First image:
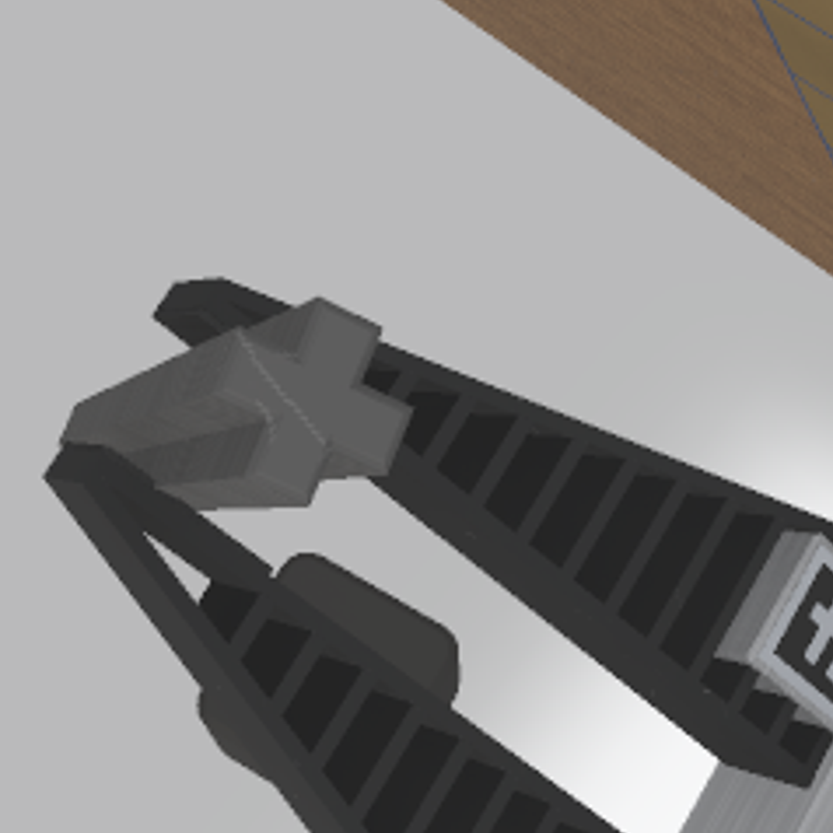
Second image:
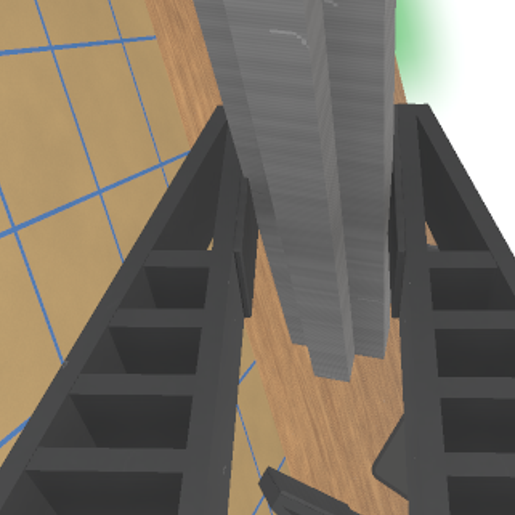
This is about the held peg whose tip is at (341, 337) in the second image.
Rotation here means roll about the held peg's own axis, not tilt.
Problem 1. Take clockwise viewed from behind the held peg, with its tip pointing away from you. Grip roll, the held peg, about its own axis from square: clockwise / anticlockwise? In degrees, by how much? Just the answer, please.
Clockwise, 10.7 degrees

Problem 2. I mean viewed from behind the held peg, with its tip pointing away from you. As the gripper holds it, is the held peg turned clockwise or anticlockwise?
Clockwise

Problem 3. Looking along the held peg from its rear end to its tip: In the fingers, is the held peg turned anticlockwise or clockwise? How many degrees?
Clockwise, 10.7 degrees

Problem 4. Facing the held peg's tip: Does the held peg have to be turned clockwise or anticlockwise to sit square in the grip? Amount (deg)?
Clockwise, 10.7 degrees
